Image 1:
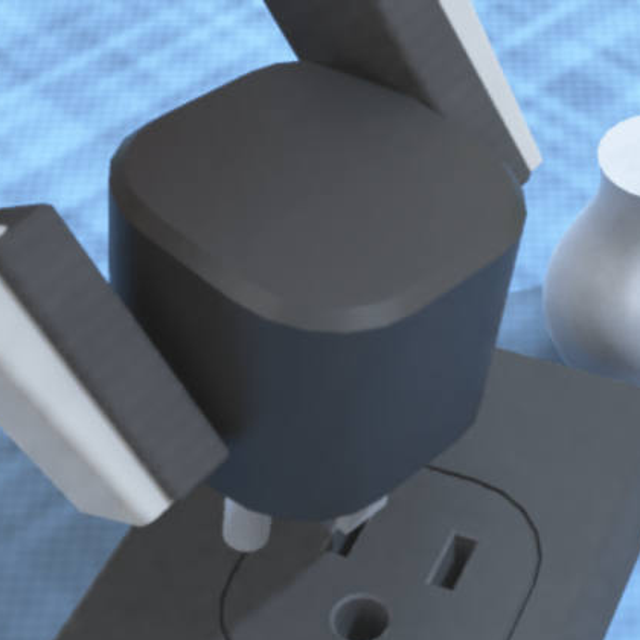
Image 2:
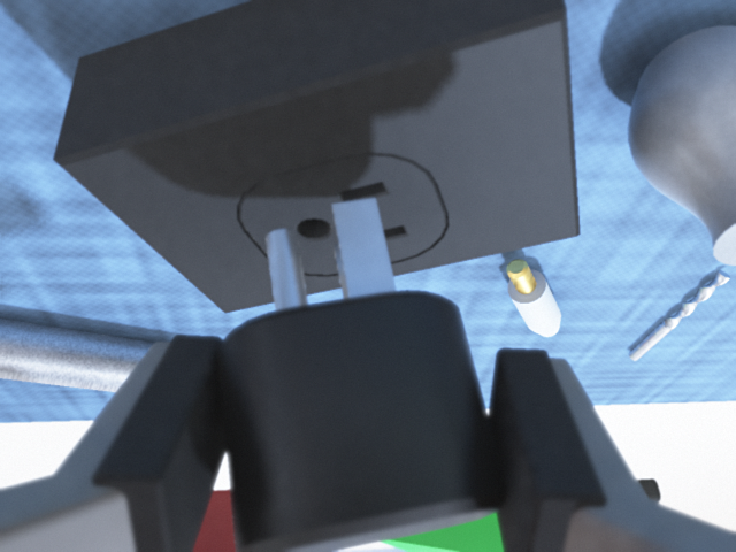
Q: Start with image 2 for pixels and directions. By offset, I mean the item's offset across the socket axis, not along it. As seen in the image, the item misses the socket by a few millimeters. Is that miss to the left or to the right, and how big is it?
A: To the left, 4 mm

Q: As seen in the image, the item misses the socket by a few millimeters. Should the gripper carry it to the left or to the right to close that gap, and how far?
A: To the right, 4 mm

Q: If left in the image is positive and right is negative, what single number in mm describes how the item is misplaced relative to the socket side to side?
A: +4 mm

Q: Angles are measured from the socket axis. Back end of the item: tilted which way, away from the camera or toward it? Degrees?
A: Away from the camera, 7°

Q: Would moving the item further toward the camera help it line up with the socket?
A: No

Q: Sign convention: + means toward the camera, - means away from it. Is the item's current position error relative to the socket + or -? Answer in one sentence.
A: The error is +.

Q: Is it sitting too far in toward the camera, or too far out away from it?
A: Too far in toward the camera

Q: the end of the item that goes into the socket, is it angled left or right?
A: left

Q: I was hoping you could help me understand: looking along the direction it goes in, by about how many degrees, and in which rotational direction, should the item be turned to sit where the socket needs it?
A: 18° counterclockwise

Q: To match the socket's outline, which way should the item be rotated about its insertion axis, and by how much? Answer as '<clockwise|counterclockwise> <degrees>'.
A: counterclockwise 18

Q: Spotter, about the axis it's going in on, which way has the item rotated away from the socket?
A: Clockwise
